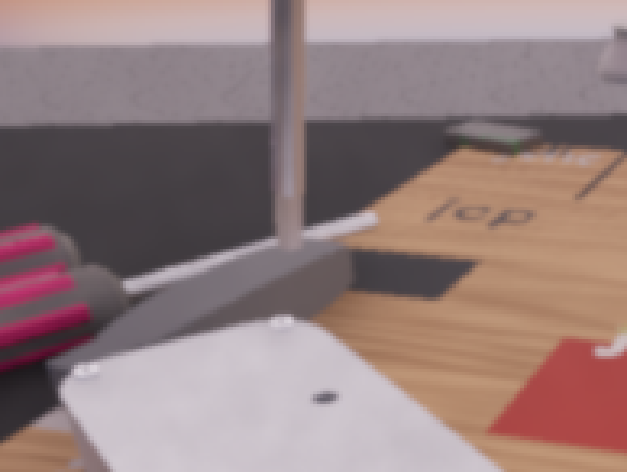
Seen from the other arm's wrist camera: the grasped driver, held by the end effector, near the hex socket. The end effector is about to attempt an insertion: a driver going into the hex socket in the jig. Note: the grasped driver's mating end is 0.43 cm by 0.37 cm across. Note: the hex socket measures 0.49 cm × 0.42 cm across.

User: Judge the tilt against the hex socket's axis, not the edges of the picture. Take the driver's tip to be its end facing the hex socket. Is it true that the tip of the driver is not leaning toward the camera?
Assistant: Yes
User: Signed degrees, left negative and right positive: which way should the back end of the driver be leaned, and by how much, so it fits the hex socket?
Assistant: -7.3°
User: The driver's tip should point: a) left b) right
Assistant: b
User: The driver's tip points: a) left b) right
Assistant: a
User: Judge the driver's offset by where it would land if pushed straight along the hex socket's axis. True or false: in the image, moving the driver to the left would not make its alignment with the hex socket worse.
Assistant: False
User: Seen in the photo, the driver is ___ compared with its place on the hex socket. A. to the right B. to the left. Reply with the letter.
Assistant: B
